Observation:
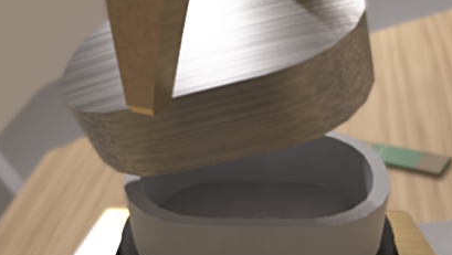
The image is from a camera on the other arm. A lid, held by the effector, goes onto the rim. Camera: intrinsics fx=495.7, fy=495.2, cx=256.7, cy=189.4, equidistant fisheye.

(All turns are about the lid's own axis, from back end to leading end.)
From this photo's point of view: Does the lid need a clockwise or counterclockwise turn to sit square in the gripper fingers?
clockwise

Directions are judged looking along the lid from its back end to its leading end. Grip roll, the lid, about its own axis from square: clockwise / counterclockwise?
counterclockwise
